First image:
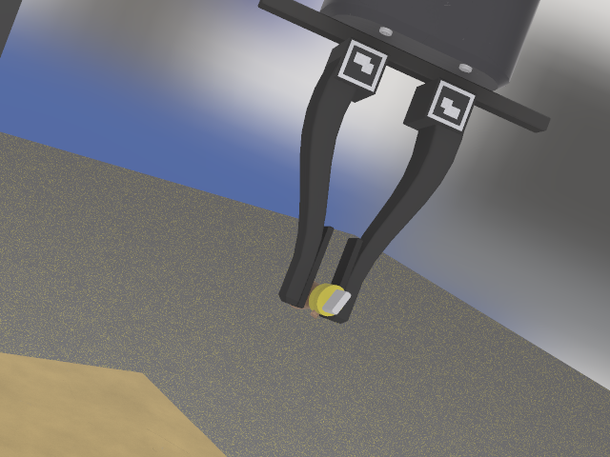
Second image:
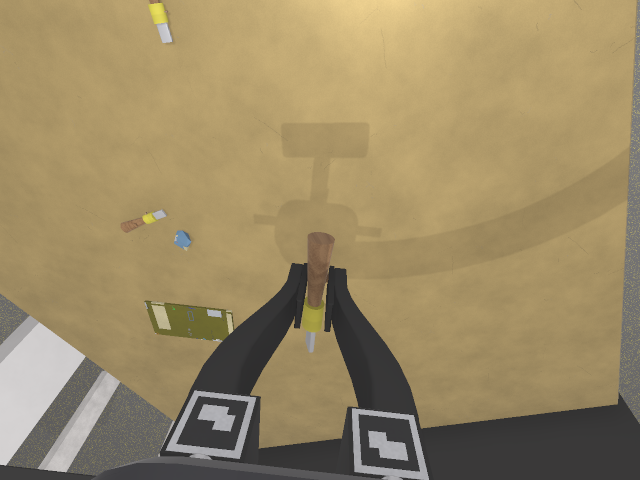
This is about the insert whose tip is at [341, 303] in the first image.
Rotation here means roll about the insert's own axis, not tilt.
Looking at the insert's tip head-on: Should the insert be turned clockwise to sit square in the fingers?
No
